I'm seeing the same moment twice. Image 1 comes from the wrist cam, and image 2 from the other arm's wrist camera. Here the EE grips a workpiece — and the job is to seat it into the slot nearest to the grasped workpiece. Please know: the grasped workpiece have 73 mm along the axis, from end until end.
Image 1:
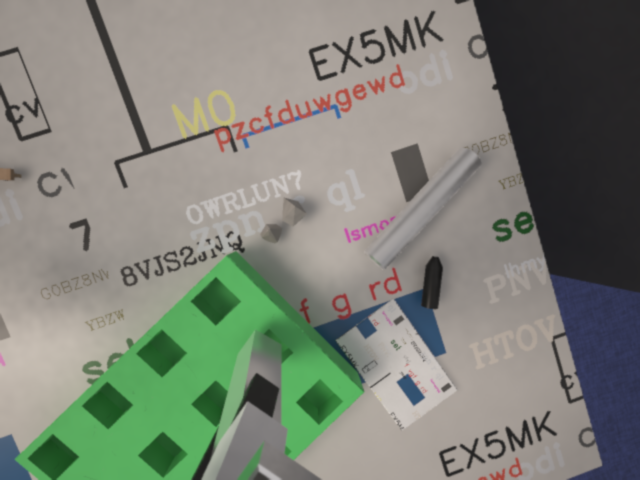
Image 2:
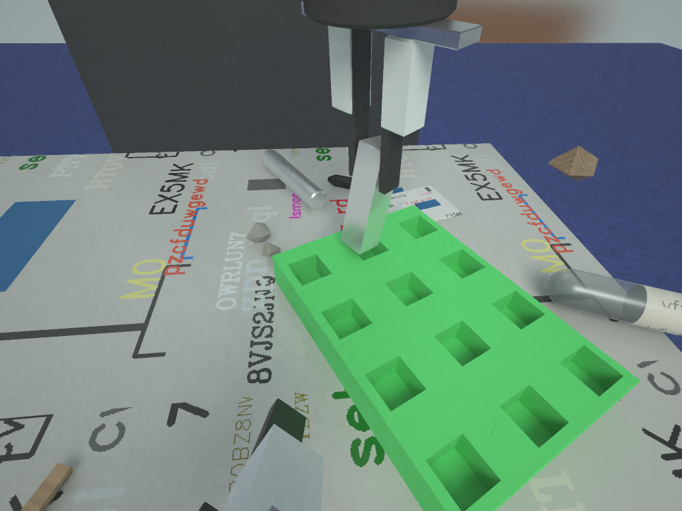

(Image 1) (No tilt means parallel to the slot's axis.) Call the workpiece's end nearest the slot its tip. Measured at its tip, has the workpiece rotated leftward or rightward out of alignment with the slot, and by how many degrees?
Leftward, 5.8°
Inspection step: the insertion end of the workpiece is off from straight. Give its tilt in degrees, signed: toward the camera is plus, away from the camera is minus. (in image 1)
5.0°
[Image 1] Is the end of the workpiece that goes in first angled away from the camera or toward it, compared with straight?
toward
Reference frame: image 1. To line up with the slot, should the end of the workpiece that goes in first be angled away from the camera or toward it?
away
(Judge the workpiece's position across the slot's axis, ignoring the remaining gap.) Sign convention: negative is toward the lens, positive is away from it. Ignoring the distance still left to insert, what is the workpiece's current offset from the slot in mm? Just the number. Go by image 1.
-3.8
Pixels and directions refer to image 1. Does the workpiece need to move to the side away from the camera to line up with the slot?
Yes
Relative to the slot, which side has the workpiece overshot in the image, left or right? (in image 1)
Left
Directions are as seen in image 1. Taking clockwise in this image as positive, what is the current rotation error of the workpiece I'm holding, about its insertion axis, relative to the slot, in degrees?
-11.0°
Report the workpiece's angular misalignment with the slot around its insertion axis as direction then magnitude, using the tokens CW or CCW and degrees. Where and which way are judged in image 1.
CCW 11.0
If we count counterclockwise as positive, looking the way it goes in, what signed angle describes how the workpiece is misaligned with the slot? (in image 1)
11.0°
